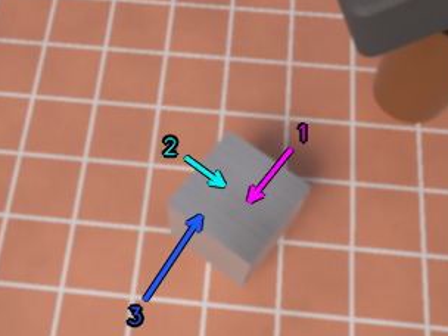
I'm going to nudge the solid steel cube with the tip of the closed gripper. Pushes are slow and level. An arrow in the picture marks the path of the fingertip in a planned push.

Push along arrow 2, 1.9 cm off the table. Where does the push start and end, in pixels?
From (186, 158) to (223, 184)

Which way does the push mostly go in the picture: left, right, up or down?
right

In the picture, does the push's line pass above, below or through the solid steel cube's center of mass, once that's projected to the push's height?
Above it

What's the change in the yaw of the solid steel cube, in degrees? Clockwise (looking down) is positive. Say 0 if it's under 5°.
21
